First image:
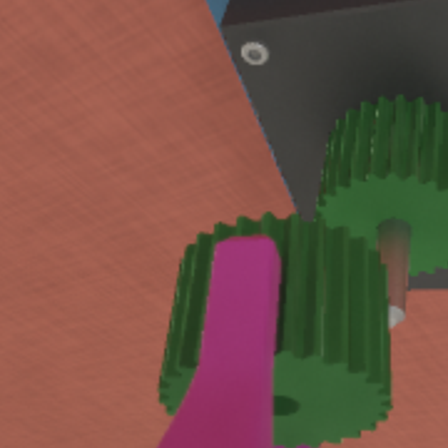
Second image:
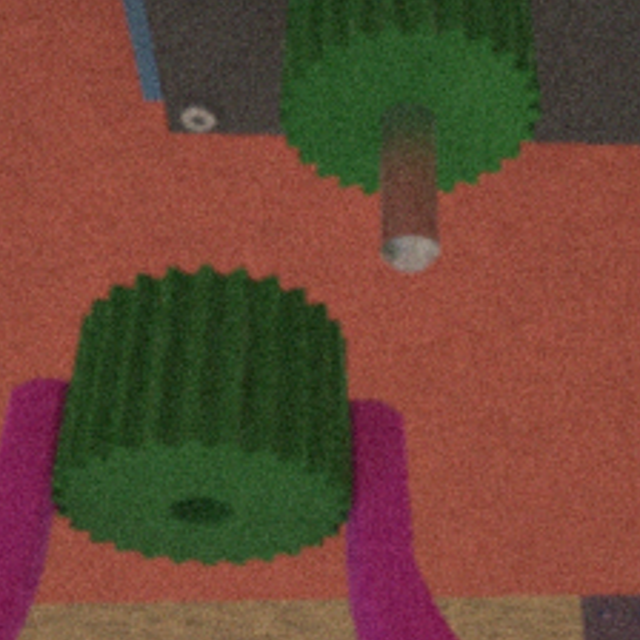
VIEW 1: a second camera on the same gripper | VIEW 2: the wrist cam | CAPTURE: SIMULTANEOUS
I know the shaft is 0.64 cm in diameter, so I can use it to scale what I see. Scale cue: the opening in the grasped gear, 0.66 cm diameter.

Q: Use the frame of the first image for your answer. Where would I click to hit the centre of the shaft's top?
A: (385, 321)

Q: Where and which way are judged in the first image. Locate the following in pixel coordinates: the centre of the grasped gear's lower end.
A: (284, 276)

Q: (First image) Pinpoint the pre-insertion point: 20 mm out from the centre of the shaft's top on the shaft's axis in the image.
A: (375, 432)

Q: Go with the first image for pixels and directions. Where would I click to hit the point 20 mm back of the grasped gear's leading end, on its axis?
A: (275, 402)

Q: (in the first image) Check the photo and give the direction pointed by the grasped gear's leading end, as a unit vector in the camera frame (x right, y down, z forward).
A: [0.03, -0.79, 0.61]

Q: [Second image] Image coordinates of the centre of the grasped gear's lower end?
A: (213, 346)

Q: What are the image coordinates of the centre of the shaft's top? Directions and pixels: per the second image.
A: (410, 263)

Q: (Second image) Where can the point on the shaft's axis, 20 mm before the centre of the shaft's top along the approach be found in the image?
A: (412, 435)

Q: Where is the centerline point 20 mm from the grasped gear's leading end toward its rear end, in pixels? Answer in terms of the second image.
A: (201, 507)

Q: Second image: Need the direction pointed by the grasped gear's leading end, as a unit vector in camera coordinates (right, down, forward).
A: [0.03, -0.79, 0.61]

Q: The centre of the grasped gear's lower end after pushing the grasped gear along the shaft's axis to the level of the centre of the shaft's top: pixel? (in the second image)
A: (218, 305)

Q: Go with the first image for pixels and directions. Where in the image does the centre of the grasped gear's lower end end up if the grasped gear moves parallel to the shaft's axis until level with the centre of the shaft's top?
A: (290, 247)

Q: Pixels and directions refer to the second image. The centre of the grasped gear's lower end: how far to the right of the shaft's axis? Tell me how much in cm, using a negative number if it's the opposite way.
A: -2.1

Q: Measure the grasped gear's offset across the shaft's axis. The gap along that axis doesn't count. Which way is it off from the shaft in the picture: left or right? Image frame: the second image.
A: Left

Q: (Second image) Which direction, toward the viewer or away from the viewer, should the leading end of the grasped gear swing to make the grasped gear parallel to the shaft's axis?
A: toward

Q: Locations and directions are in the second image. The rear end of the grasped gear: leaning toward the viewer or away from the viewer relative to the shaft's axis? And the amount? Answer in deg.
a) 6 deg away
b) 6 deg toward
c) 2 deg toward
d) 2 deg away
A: b

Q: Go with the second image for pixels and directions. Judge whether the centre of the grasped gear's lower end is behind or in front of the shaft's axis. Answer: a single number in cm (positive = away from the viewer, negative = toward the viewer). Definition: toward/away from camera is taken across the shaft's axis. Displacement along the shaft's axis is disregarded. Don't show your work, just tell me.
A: 1.1

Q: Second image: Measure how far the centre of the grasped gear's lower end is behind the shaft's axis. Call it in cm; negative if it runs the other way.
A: 1.1

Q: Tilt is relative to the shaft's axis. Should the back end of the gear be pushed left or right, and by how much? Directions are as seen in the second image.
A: Left, 2°

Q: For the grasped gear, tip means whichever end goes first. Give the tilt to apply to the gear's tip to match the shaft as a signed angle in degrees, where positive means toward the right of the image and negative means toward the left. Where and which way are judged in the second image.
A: +2°

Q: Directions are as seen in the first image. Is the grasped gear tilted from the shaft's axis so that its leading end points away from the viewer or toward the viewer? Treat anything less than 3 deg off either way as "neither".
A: neither

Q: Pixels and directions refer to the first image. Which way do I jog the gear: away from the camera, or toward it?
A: away

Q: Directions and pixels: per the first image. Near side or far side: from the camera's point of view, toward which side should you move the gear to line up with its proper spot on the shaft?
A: Far side
